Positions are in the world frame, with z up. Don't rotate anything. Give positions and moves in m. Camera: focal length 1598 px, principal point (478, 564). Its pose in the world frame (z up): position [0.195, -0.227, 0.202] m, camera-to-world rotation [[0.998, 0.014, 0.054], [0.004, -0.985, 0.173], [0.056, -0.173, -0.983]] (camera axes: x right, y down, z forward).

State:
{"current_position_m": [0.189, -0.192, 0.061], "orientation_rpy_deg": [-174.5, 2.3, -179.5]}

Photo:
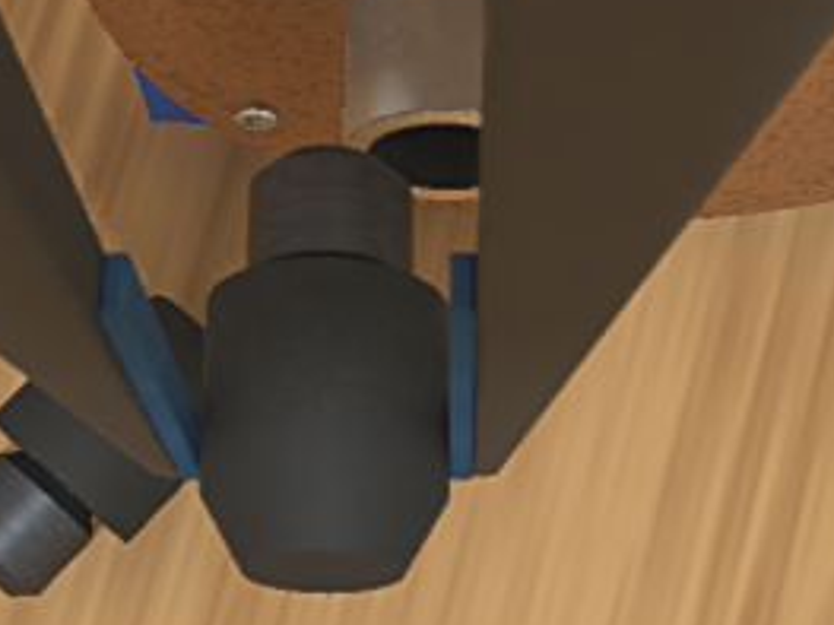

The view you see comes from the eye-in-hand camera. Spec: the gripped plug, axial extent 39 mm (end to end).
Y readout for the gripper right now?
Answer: -0.192 m
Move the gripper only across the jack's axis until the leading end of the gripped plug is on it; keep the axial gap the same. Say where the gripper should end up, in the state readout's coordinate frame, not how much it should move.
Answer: [0.200, -0.192, 0.055]
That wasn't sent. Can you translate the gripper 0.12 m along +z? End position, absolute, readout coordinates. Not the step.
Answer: [0.189, -0.192, 0.181]
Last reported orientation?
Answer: [-174.5, 2.3, -179.5]
